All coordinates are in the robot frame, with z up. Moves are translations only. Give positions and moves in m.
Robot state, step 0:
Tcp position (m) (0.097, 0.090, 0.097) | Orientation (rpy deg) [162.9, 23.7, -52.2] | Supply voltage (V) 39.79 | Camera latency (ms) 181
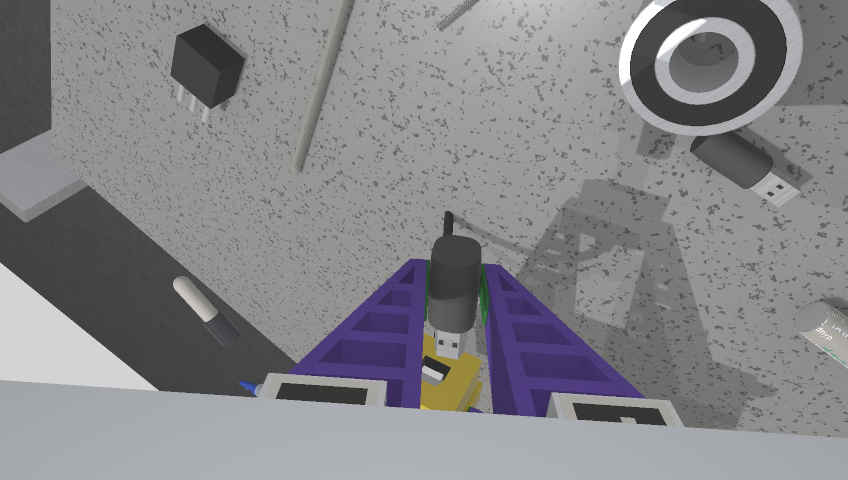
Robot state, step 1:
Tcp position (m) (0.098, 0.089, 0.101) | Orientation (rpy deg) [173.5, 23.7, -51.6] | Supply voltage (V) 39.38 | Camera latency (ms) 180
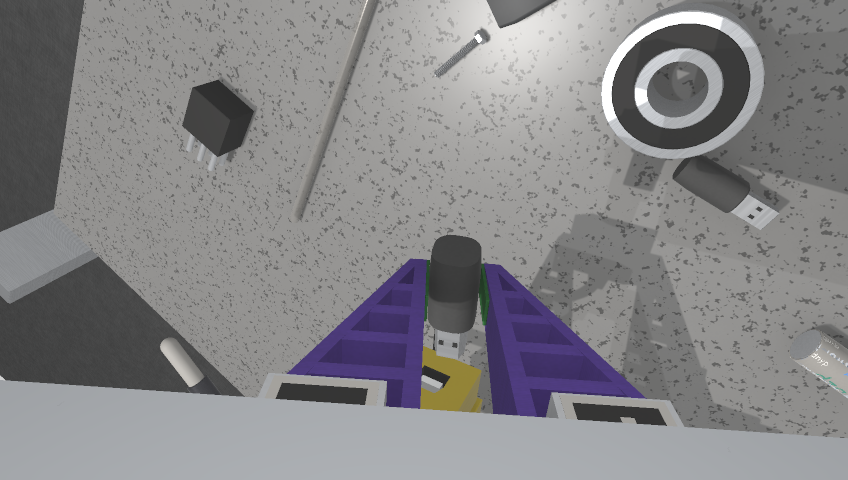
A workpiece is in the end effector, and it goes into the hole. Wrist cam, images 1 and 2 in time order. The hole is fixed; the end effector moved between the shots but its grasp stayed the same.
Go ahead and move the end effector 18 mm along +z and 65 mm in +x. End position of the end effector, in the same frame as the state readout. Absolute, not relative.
(0.163, 0.089, 0.119)
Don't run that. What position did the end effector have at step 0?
(0.097, 0.090, 0.097)
